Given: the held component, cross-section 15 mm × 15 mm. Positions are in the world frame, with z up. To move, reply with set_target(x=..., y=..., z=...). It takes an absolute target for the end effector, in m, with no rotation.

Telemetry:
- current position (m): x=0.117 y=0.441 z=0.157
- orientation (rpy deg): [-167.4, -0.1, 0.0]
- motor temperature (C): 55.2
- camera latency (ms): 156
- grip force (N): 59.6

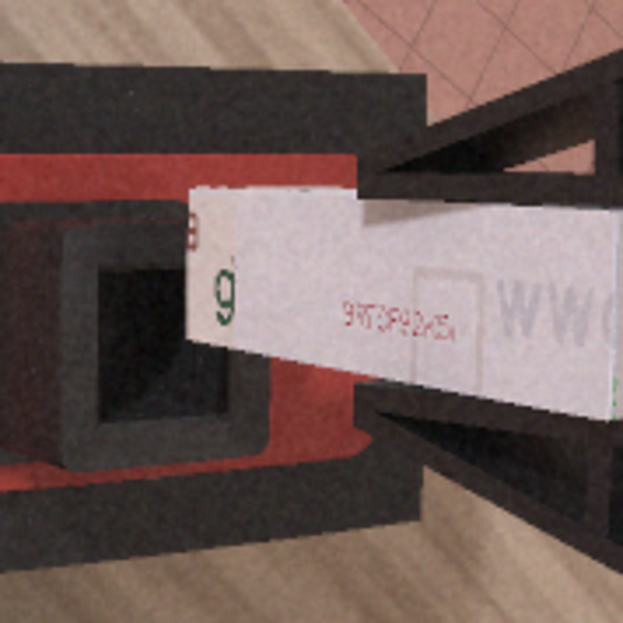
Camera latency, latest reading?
156 ms
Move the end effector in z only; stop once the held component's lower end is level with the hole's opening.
set_target(x=0.117, y=0.441, z=0.147)
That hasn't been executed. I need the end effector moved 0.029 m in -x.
set_target(x=0.088, y=0.441, z=0.157)
